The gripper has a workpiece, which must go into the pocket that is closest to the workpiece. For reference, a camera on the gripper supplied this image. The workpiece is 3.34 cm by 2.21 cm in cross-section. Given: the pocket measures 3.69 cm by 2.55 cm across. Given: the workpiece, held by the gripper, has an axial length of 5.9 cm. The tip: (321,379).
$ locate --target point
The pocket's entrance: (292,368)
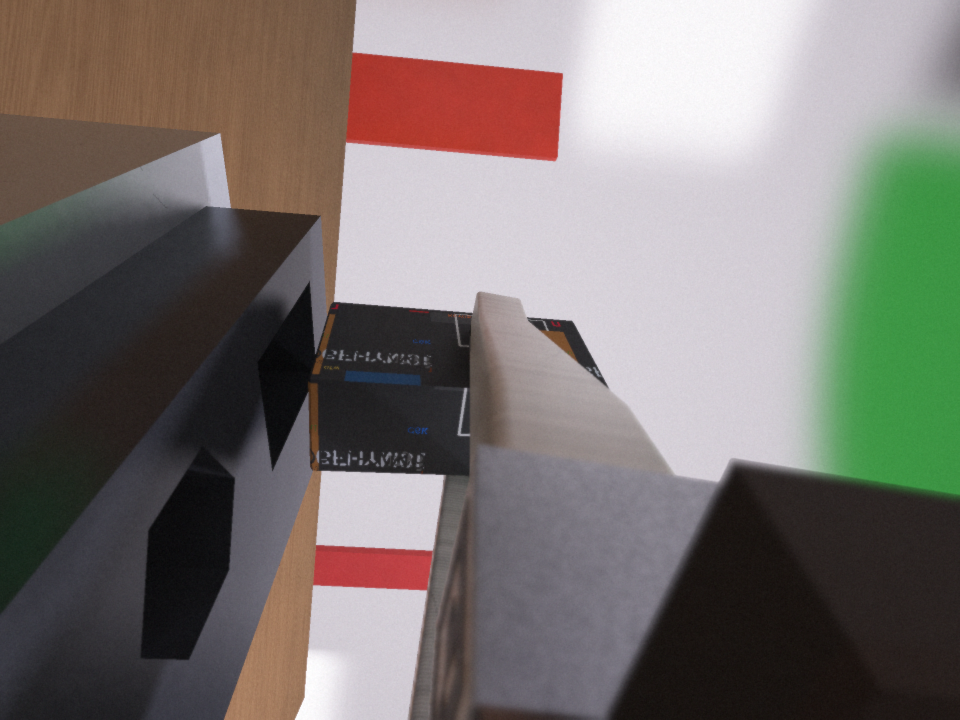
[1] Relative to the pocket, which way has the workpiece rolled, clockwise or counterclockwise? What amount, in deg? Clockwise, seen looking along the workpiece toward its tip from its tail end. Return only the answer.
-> Clockwise, 1°
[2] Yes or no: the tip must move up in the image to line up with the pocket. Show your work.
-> Tip at (321,379), pocket at (292,368)
Gap along the axis ≈ 6.1 mm
Pushed straight in, it lands at (292,378)
Its miss has a component of 9.1 px down in the image
Scale that way ≈ 4.62 px/mm
Offset = 9.1 / 4.62 = 2.0 mm
Answer: Yes
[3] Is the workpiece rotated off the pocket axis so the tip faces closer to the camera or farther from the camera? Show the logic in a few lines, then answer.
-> If it were straight, the workpiece would be seen about 77° from end-on
It's seen about 83° from end-on
Its tail end leans 83 - 77 = 6° farther from the camera, so its tip points closer to the camera
Answer: Closer
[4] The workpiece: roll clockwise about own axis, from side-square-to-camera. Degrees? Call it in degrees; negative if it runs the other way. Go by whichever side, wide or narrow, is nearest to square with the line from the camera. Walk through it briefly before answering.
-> Across its tip, its midline runs from (320,337) to (321,418)
Square to the camera, that would run from (324,331) to (317,428)
So it's rolled about 33° counterclockwise
Answer: -33
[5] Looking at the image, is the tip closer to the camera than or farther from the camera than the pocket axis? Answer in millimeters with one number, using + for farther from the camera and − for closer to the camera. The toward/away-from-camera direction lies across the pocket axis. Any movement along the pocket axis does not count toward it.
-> 0.8
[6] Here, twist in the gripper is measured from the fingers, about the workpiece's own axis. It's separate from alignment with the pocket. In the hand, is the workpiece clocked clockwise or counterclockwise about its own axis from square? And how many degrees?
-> Counterclockwise, 3°
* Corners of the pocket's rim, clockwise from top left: (309,280), (316,373), (272,472), (257,362)
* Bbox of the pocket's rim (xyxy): [257, 280, 316, 472]
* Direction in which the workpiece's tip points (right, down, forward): [-0.99, -0.07, -0.16]
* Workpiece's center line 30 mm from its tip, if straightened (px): (458,388)
